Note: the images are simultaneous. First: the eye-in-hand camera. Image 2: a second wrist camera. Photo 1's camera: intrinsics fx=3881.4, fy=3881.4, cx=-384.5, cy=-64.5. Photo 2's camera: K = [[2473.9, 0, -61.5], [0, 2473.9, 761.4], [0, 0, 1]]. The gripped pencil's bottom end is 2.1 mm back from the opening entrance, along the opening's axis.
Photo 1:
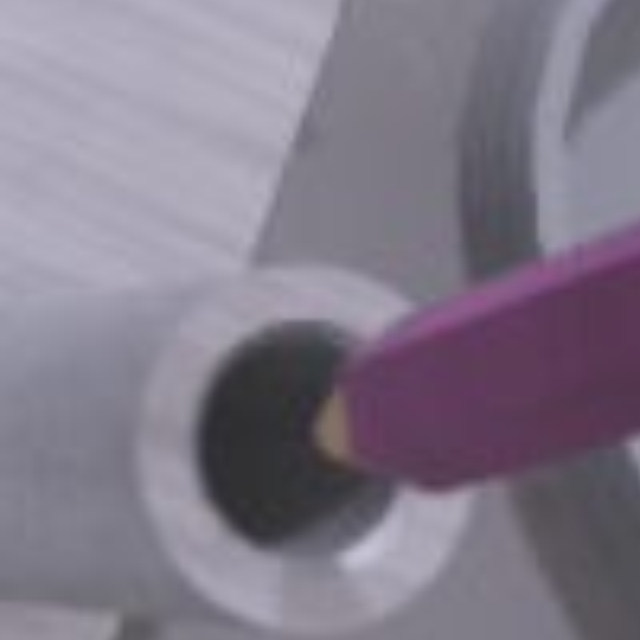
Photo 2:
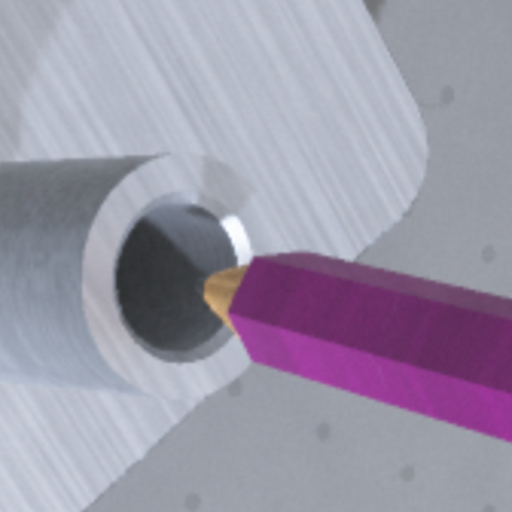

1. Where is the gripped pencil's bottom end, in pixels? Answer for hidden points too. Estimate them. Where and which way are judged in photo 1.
(318, 440)
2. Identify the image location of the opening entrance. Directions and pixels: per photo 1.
(308, 448)
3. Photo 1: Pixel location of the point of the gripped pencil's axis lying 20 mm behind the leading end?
(490, 380)
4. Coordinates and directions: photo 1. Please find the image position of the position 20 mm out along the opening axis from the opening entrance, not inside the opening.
(481, 446)
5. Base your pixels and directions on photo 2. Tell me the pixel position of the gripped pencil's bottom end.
(199, 284)
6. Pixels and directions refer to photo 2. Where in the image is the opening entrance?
(184, 277)
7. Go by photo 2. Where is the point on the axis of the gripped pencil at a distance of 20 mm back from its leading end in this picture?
(338, 322)
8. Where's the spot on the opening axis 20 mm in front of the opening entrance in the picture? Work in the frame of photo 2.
(338, 282)
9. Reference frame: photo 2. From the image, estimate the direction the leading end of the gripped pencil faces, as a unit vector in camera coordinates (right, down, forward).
[-0.41, -0.30, 0.86]
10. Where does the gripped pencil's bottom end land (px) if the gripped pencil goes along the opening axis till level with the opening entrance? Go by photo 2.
(185, 284)
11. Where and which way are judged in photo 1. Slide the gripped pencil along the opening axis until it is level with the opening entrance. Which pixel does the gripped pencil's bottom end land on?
(302, 440)
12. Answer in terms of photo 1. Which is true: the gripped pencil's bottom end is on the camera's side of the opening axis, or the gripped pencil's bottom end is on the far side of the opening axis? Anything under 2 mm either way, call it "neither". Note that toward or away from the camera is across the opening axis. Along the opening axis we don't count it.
neither
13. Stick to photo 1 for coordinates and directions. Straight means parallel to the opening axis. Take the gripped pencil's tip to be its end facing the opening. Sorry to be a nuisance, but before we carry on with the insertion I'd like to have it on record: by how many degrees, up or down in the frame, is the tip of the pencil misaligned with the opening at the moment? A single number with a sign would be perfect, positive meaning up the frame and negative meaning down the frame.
-7.8°
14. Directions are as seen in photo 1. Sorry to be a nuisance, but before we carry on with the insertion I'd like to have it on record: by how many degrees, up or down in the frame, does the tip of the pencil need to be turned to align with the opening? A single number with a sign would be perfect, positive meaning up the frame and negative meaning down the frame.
+7.8°
